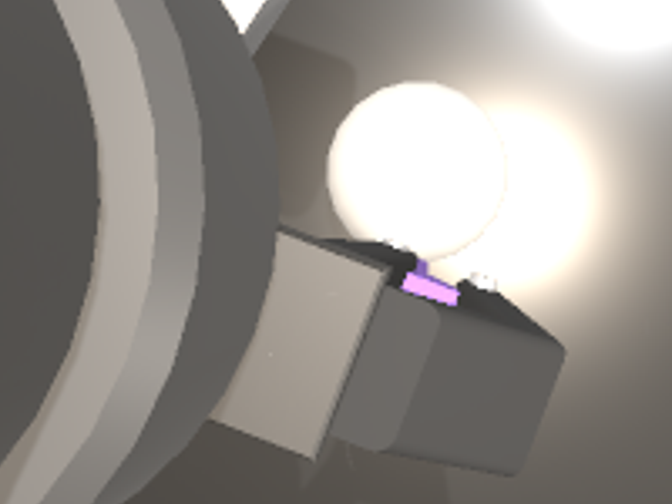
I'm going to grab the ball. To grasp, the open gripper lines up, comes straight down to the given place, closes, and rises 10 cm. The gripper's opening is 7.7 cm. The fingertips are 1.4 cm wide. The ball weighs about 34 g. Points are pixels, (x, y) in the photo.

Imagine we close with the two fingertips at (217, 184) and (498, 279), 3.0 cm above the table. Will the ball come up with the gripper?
No.
